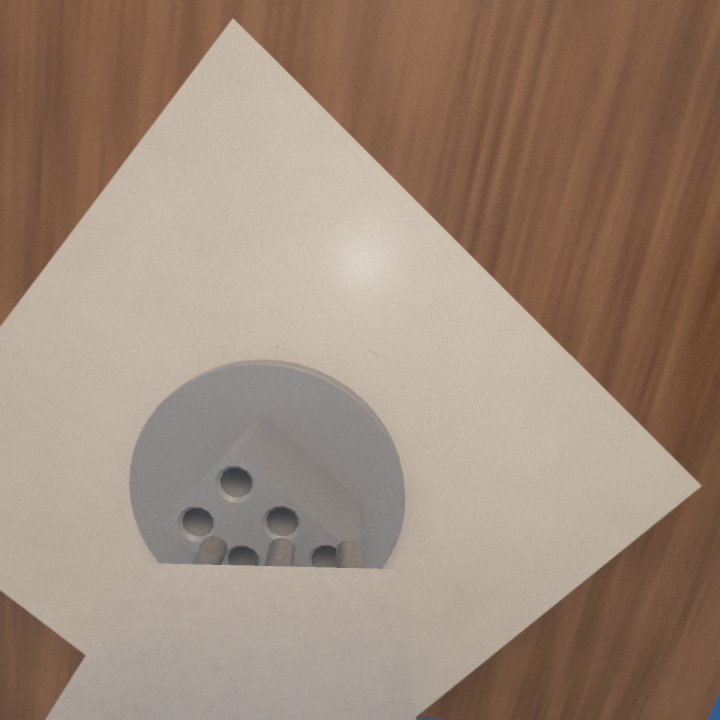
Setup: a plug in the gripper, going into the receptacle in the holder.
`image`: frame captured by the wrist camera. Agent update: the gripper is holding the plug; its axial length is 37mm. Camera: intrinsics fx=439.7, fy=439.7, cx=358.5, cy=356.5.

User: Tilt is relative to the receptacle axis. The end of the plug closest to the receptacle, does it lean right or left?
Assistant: It leans left.
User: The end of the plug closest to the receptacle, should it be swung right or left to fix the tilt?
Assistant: It should be swung right.
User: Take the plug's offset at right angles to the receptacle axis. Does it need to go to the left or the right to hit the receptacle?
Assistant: left
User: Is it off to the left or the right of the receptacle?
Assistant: right
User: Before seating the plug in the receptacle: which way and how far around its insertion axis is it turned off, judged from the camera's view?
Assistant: counterclockwise 40.3°
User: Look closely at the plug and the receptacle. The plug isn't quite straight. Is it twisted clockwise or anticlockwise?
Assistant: anticlockwise
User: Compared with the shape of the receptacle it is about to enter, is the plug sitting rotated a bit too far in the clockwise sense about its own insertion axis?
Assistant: No
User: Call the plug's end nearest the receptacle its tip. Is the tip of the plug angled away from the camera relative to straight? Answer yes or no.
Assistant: no
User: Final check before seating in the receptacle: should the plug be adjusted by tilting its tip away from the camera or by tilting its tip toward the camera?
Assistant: It should be adjusted by tilting its tip 2.1° away from the camera.
